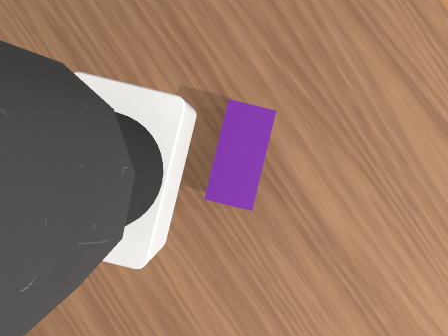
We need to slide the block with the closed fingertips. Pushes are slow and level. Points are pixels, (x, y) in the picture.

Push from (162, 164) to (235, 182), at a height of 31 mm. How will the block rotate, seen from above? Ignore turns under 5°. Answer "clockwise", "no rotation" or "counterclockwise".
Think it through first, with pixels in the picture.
In the picture, it goes mostly right.
The center of mass is at (240, 155).
The push's line passes below the center of mass.
Pushing right, below the center of mass, turns it counterclockwise.
Answer: counterclockwise
